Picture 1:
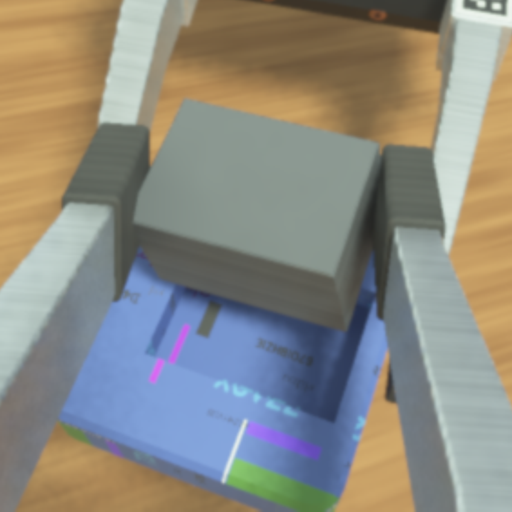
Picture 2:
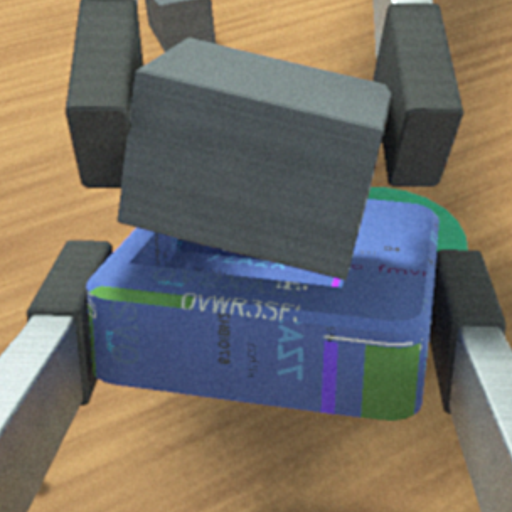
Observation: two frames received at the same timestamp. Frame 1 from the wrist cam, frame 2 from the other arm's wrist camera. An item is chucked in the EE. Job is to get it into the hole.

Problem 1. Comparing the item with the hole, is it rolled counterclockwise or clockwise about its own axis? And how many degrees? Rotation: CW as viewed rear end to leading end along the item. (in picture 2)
1° counterclockwise
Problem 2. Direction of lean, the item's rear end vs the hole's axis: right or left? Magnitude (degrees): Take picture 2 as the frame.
9° right
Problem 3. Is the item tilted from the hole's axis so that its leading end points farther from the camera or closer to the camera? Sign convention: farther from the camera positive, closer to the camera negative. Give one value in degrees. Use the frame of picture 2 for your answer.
2
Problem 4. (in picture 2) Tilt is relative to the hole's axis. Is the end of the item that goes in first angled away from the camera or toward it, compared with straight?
away
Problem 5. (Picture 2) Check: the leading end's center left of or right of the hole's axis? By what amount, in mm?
0.5 mm left
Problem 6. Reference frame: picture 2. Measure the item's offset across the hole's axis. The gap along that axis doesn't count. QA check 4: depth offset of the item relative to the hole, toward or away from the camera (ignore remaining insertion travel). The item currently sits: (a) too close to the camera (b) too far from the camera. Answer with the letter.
a
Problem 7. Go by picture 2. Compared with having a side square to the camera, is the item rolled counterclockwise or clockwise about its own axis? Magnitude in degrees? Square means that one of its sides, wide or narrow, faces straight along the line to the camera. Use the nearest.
9° clockwise
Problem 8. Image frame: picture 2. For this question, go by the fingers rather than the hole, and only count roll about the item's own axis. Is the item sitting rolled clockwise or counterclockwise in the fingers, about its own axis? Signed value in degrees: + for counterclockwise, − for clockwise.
-15
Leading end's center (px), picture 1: (274, 244)
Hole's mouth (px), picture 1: (263, 322)
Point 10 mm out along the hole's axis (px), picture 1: (263, 305)
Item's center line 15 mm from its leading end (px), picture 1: (263, 210)
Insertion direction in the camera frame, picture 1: [-0.07, 0.56, 0.83]
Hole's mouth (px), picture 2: (251, 243)
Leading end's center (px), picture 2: (248, 221)
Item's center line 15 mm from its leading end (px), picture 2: (263, 142)
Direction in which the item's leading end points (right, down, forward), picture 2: [-0.20, 0.91, 0.36]
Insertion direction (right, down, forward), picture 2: [-0.04, 0.93, 0.36]
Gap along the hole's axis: 10.3 mm
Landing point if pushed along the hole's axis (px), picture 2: (248, 273)
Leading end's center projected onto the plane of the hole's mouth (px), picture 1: (274, 263)
